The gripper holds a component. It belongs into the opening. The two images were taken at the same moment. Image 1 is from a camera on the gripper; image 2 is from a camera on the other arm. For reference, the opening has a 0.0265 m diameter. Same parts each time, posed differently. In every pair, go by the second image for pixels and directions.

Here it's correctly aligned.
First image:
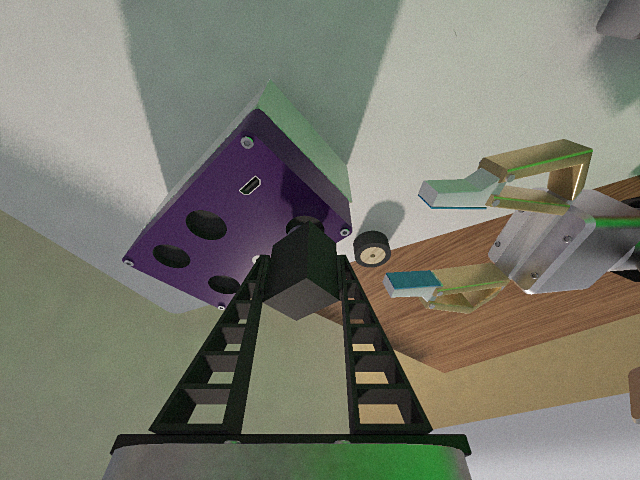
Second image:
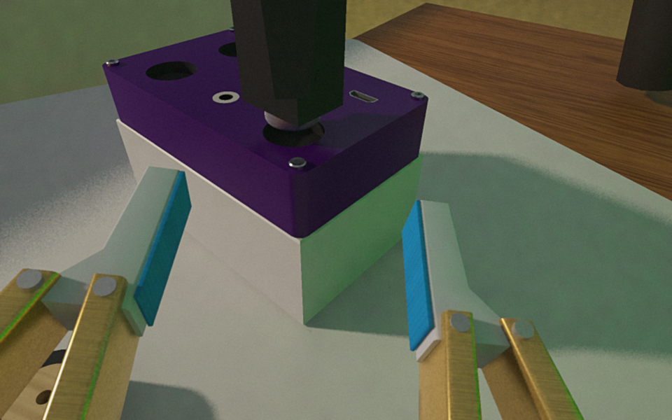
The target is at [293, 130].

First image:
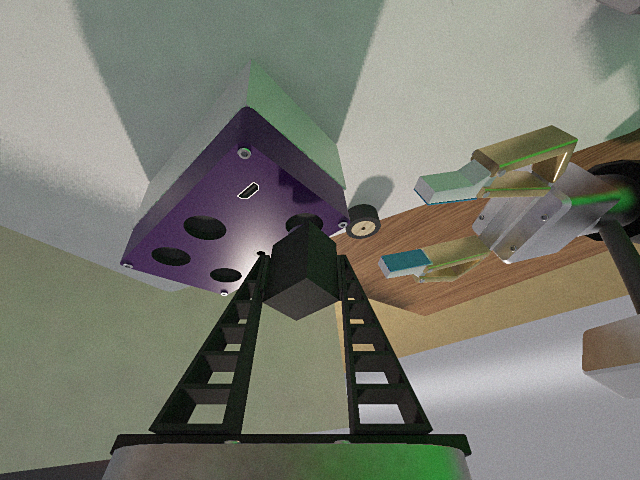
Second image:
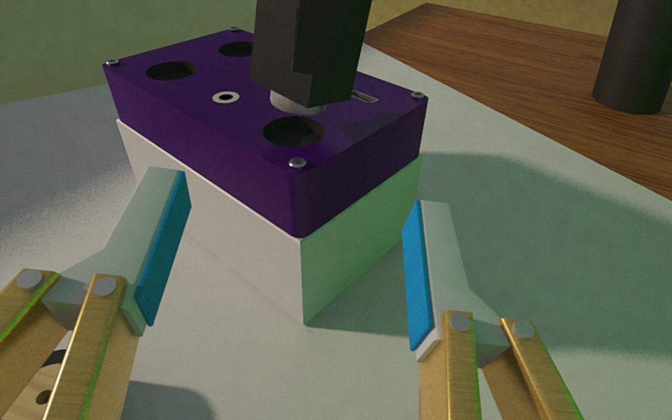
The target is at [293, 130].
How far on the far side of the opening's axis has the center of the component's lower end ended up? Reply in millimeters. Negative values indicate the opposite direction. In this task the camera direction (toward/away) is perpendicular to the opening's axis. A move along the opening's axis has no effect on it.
0.5
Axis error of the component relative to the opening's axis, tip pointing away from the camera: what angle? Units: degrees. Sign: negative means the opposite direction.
-6

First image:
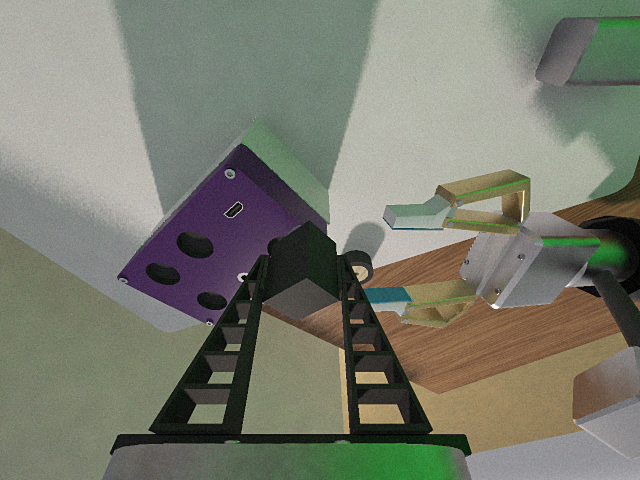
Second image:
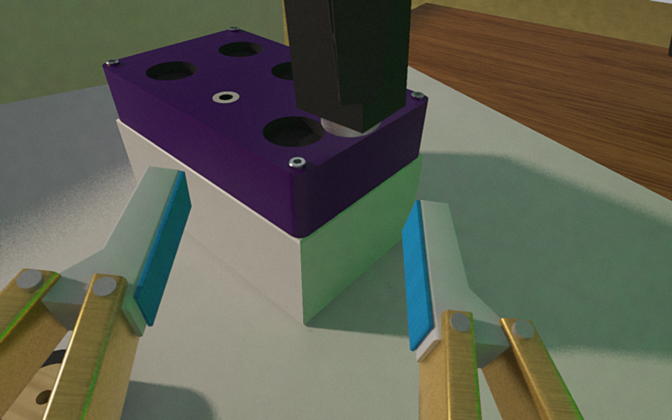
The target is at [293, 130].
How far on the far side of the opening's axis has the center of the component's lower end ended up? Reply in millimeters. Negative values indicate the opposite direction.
-13.9
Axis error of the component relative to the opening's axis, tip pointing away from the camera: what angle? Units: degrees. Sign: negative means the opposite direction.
0

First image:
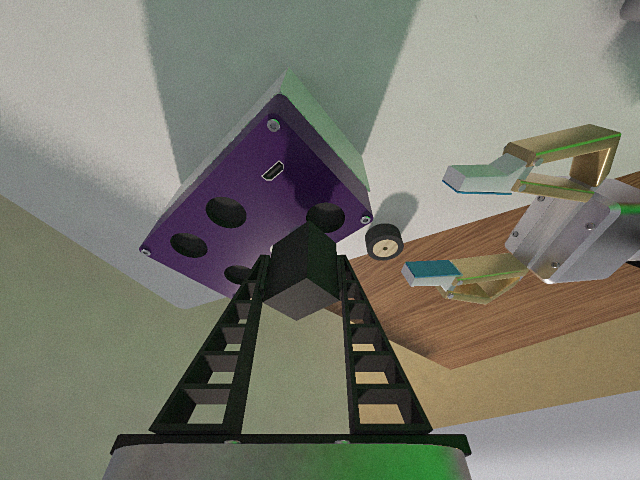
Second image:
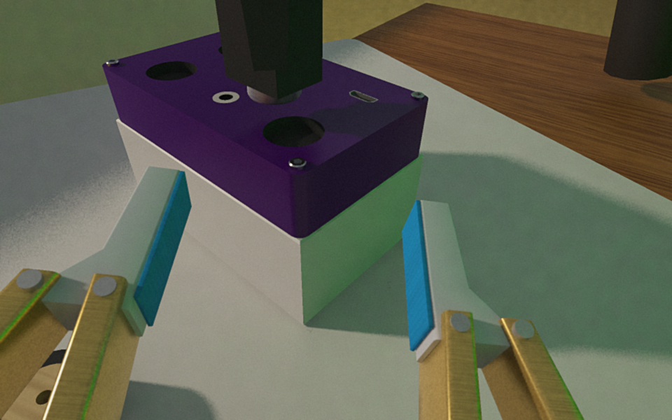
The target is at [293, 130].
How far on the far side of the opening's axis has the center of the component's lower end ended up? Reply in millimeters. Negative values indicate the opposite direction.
13.7
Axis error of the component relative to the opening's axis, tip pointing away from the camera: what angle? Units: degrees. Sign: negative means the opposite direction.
0

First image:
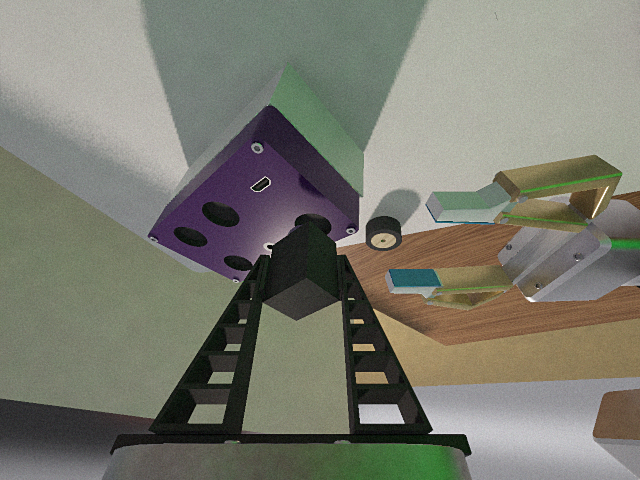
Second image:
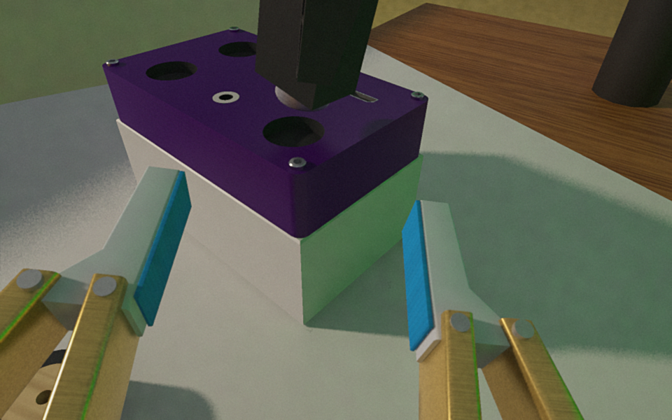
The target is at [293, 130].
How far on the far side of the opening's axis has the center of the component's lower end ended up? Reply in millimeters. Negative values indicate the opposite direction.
3.8
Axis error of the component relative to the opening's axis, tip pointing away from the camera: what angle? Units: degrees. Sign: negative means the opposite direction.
6
